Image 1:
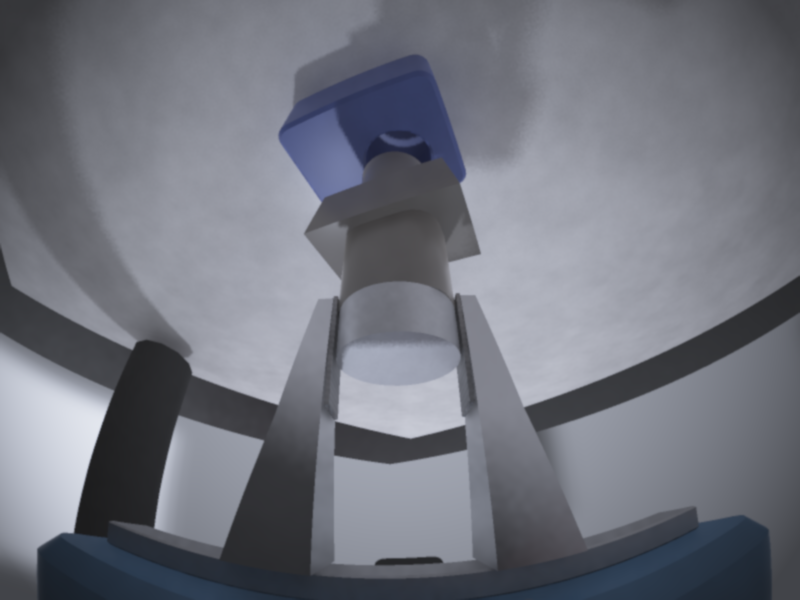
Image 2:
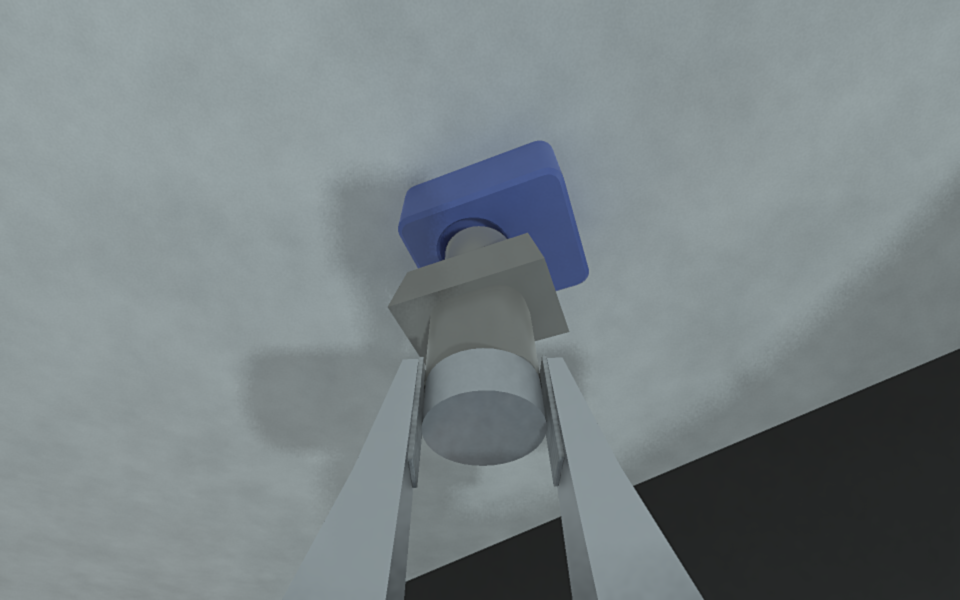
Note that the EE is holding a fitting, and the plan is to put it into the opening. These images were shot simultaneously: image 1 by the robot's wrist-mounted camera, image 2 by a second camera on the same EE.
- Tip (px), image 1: [394, 177]
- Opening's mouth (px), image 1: [398, 160]
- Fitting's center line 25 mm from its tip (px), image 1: [395, 220]
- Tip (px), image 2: [478, 253]
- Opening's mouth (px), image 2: [473, 250]
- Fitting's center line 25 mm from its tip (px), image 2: [480, 297]
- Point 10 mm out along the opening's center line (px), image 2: [473, 265]
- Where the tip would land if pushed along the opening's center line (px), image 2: [478, 243]
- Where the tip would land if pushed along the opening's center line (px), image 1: [393, 167]

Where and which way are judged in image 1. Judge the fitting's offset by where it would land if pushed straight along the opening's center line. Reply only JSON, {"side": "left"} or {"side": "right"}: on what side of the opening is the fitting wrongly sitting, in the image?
{"side": "left"}

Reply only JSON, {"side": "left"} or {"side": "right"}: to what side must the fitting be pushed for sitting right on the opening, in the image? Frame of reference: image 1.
{"side": "right"}

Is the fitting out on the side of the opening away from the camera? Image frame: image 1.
Yes

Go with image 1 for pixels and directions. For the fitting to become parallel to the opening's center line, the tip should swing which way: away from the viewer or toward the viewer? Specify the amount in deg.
0°

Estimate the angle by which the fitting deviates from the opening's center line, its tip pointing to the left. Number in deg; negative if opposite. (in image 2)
0
